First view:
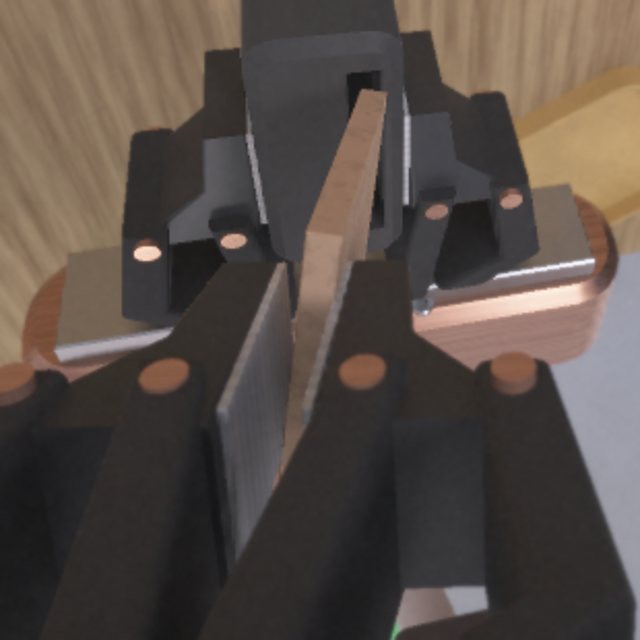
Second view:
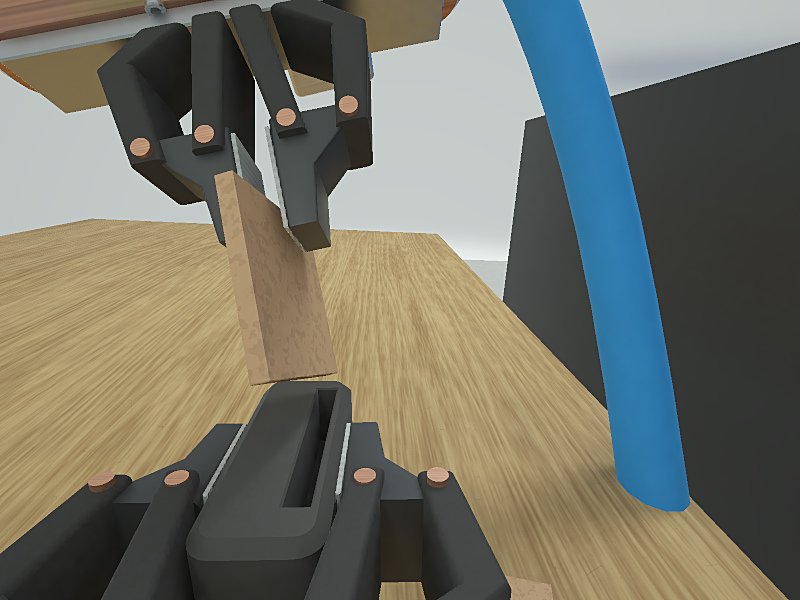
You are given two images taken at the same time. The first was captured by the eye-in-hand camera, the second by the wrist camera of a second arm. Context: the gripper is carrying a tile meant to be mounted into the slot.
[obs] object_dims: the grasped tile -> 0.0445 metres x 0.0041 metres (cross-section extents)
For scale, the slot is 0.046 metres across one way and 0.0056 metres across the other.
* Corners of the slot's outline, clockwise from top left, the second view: [317, 388], [337, 388], [310, 505], [281, 505]
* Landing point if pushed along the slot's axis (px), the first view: [351, 149]
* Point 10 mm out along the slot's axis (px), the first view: [373, 206]
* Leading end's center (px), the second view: [303, 378]
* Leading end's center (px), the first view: [358, 212]
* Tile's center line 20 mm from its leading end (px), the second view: [287, 298]
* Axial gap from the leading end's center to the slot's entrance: 13 mm
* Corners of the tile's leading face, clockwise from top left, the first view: [361, 88], [387, 92], [355, 327], [332, 324]
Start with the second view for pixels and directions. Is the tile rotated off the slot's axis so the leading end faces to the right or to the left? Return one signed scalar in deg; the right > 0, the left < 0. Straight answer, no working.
7
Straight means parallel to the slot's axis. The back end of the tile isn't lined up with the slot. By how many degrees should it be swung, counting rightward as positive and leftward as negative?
+7°
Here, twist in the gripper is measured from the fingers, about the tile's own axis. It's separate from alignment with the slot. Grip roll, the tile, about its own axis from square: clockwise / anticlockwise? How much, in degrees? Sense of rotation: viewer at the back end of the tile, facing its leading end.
Clockwise, 10°
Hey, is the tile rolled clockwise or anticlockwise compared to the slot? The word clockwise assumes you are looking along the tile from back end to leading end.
Clockwise
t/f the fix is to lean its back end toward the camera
true
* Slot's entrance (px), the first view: [367, 160]
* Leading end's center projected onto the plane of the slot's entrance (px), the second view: [306, 426]
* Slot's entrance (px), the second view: [315, 434]
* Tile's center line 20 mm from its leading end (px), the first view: [338, 281]
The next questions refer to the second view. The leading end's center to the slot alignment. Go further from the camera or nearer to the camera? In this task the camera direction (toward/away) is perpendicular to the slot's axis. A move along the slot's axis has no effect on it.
Nearer
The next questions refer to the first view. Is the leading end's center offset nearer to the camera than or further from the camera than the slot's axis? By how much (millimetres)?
Nearer, 4 mm
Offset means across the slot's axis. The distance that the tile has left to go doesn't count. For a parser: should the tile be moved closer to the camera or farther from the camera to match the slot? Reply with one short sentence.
It should be moved farther from the camera.
